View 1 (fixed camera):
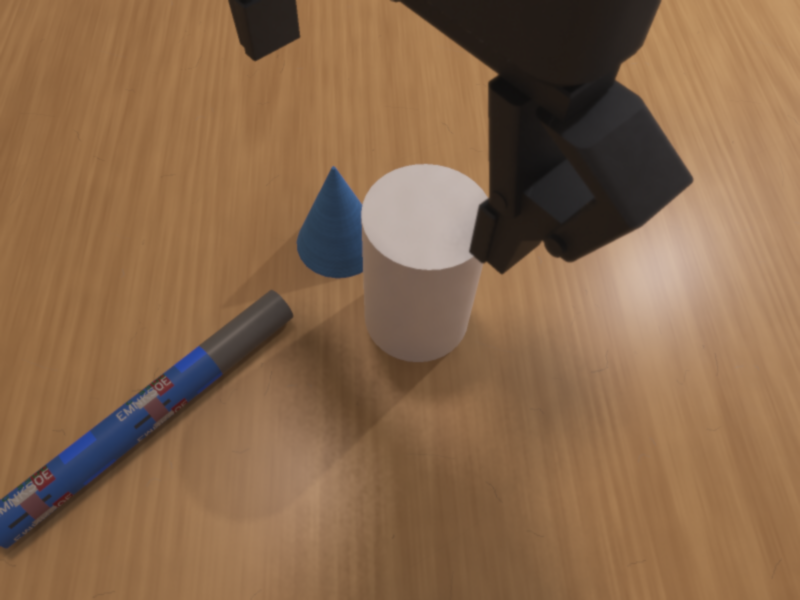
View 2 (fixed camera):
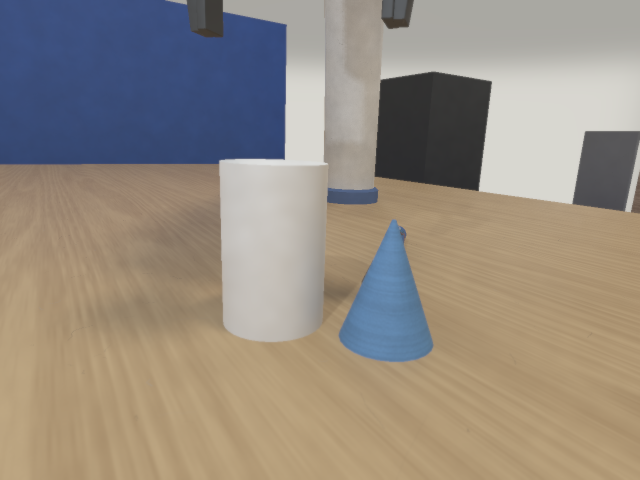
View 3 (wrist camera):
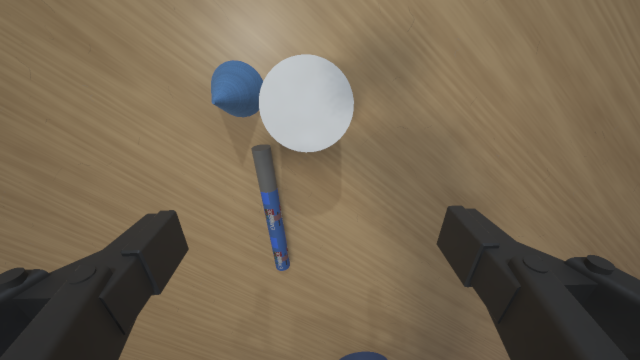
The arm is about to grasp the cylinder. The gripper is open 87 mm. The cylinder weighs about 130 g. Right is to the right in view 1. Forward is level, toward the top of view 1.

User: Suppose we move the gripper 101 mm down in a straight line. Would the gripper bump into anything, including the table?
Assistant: No.
